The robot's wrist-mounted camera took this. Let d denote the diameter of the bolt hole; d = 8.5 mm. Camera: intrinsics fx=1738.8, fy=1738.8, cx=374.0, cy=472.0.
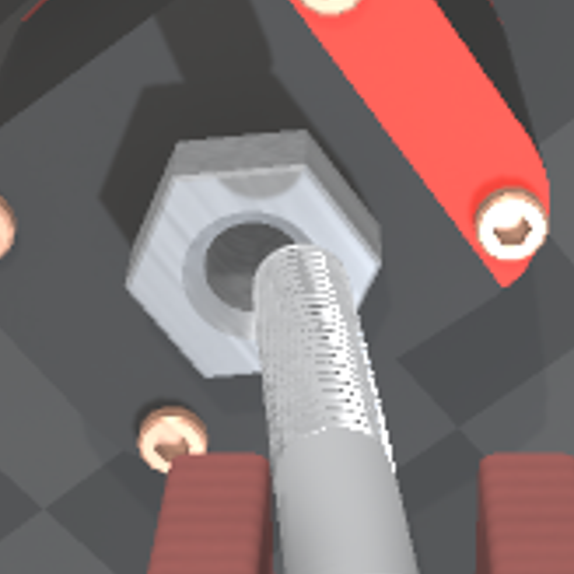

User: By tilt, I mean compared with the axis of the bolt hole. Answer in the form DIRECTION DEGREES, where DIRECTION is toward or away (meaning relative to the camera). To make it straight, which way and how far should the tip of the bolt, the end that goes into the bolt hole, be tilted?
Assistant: toward 2
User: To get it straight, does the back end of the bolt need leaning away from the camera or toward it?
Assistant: Away from the camera
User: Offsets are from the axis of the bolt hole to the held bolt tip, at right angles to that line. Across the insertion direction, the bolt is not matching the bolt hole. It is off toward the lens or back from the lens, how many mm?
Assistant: Toward the lens, 4.2 mm.
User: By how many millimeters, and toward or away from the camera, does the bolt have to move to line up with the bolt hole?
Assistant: 4.2 mm away from the camera.
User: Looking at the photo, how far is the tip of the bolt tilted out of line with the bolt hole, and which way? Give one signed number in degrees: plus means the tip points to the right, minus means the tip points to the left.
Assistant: -4°
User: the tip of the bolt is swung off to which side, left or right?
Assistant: left
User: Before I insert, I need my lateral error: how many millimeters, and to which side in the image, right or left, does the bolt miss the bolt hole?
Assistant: 3.9 mm, right
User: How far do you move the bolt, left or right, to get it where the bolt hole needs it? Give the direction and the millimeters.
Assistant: 3.9 mm left
